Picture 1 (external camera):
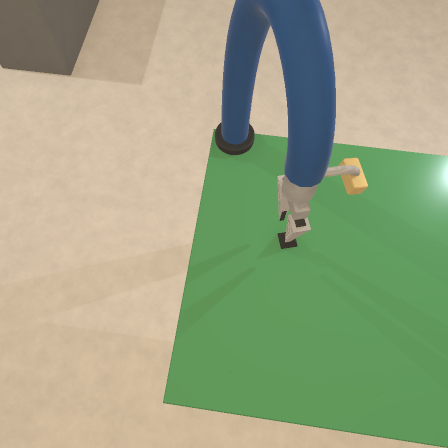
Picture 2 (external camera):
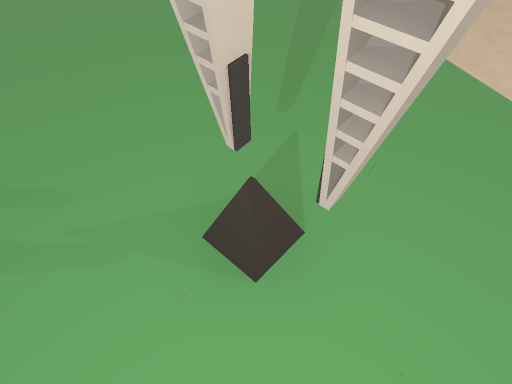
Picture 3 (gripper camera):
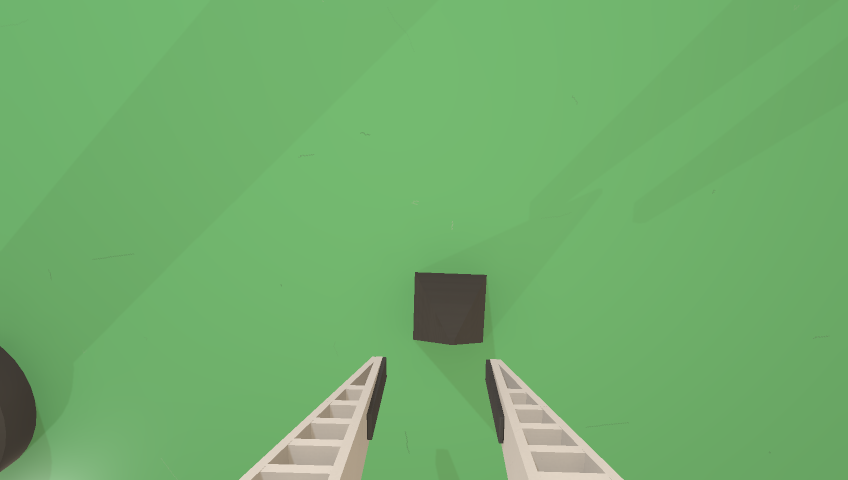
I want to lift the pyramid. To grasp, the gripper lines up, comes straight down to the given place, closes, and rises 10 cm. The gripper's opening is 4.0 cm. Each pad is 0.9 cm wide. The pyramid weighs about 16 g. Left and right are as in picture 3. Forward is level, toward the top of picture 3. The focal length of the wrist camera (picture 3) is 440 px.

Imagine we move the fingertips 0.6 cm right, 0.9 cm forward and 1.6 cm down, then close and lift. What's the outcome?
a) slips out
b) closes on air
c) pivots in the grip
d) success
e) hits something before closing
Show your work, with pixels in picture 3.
Open fingertips: (403, 330) and (495, 332)
Their height above the table: 2.7 cm
Way in: clear.
The fingers overlap it by 1.5 cm from their tips.
Width at the pads: 1.3 cm
Once gripped, the pads press on it about 20° from head-on.
Weight: about 16 g
Center of mass: (449, 315), 0.1 cm horizontally from the middle of where it's gripped
The pads can hold that.
Answer: d

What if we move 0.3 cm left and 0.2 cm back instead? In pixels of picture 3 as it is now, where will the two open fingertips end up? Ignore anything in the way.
(380, 370) and (478, 372)

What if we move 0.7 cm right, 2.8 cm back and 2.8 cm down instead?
(409, 394) and (492, 396)

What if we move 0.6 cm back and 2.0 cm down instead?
(392, 359) and (480, 361)

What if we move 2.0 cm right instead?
(435, 368) and (534, 370)
